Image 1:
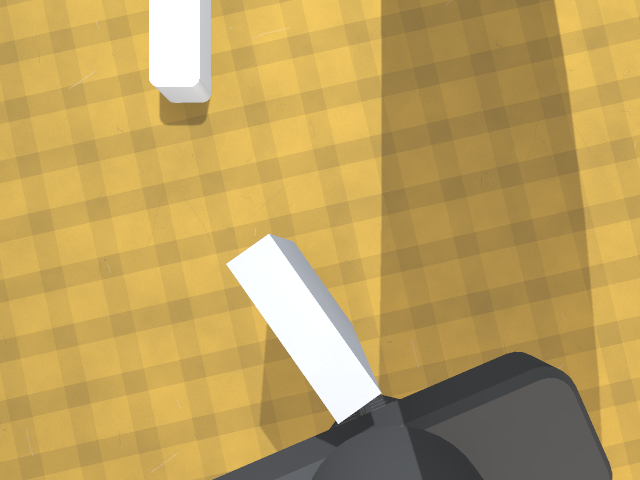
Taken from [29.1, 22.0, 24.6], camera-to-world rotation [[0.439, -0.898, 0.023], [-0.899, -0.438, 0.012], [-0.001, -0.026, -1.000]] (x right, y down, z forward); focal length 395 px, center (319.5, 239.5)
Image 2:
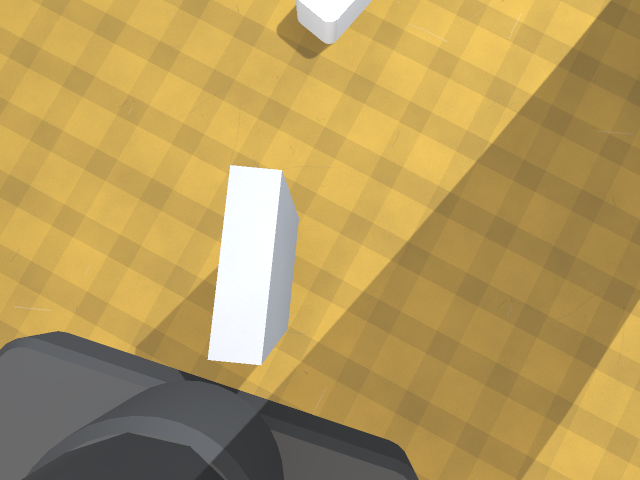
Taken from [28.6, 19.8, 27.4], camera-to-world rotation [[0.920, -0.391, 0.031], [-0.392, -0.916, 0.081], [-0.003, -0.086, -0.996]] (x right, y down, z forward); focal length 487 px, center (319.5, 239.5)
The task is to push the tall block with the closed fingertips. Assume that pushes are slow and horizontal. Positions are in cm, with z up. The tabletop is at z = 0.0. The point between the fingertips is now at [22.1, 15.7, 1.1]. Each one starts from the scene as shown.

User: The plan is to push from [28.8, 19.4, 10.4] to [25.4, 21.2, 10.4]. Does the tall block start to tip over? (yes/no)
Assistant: yes

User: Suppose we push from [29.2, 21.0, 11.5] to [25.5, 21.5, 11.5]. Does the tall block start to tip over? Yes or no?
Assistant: Yes
